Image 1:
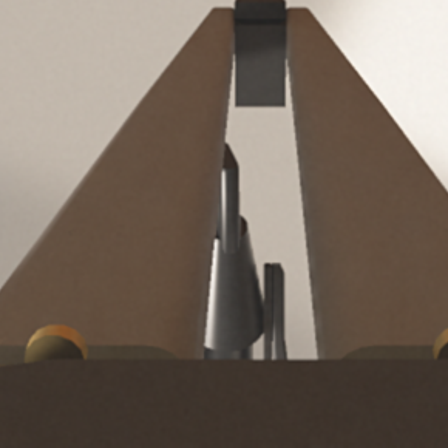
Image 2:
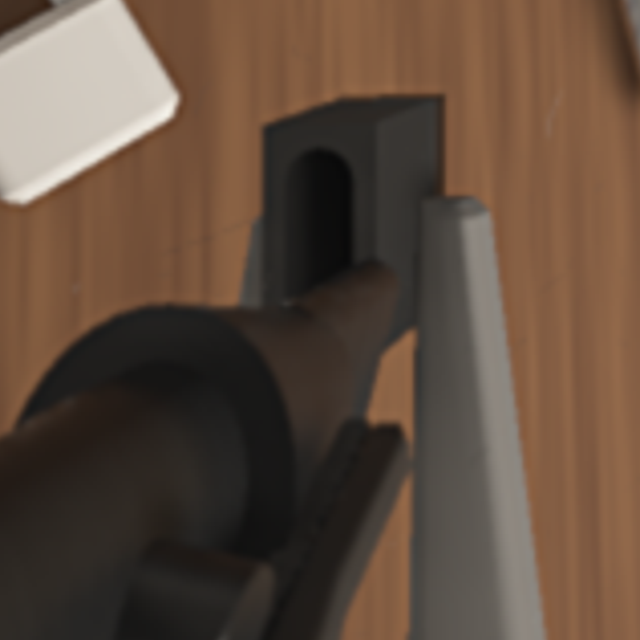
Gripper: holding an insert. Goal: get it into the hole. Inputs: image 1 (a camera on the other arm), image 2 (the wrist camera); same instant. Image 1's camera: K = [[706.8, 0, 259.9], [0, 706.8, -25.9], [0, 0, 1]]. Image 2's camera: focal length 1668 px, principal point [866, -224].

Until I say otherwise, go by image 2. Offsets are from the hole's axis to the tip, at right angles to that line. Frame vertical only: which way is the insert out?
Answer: Toward the bottom

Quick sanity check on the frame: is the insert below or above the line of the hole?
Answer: Below

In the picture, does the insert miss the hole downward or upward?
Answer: It misses downward in the picture.

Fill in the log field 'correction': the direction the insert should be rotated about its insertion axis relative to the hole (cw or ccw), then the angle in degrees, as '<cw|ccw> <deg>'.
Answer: ccw 14

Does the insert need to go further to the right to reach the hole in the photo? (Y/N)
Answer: N

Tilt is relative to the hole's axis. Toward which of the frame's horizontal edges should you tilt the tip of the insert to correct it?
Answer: Toward the top edge

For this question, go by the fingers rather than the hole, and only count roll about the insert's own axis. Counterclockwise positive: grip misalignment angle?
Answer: -14°
